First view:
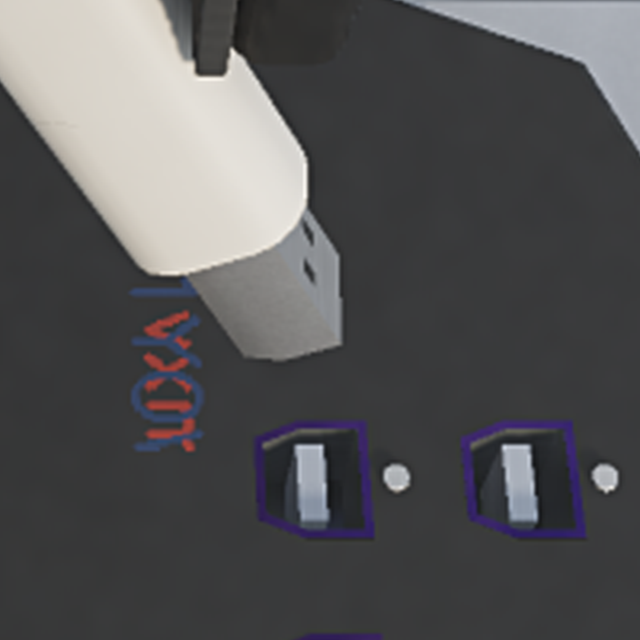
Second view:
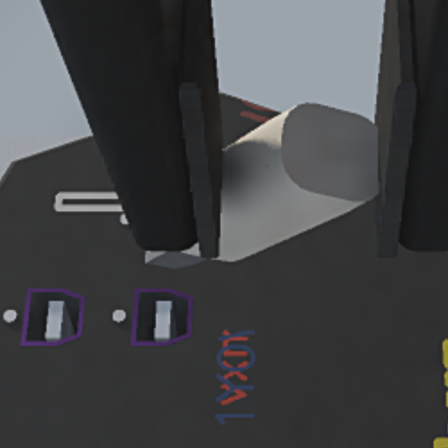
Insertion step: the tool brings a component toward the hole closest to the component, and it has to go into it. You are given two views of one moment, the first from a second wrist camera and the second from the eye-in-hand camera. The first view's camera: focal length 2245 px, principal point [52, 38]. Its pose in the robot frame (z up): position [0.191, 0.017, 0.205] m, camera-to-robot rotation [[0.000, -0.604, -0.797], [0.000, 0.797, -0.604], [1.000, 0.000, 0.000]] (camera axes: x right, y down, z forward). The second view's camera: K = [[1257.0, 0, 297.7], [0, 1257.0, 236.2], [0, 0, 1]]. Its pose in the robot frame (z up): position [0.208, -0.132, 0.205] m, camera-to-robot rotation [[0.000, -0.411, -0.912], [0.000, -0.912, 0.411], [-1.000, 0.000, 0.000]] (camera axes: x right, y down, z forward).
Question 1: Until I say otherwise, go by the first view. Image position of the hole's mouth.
[312, 478]
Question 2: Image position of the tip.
[293, 314]
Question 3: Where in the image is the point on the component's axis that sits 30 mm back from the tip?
[99, 34]
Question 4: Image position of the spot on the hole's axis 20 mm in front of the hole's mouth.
[340, 382]
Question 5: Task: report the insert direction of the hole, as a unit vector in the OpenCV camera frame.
[0.00, 0.52, 0.86]
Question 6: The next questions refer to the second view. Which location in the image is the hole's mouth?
[162, 316]
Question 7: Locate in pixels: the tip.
[172, 239]
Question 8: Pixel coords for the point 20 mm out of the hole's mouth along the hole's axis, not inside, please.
[149, 252]
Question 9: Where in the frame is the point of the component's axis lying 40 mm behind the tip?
[314, 163]
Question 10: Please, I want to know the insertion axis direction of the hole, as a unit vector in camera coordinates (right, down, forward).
[0.00, 0.50, 0.86]
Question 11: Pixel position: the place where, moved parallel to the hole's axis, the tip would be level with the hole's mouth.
[187, 329]
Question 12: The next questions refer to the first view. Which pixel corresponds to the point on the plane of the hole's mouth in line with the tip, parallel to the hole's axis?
[262, 453]
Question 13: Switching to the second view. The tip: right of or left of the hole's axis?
Right
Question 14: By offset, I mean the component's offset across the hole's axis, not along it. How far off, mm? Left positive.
-3.4 mm
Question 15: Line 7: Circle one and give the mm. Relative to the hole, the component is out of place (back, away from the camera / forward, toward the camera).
Forward, toward the camera, 2.9 mm
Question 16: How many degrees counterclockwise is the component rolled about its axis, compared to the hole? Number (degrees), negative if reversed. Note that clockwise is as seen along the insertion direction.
0
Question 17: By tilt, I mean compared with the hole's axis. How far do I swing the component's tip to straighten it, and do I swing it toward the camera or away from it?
23°, toward the camera
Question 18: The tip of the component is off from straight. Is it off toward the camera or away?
away
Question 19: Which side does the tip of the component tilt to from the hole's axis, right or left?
Left
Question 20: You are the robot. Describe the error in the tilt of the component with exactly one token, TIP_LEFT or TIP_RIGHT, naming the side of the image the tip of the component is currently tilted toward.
TIP_LEFT
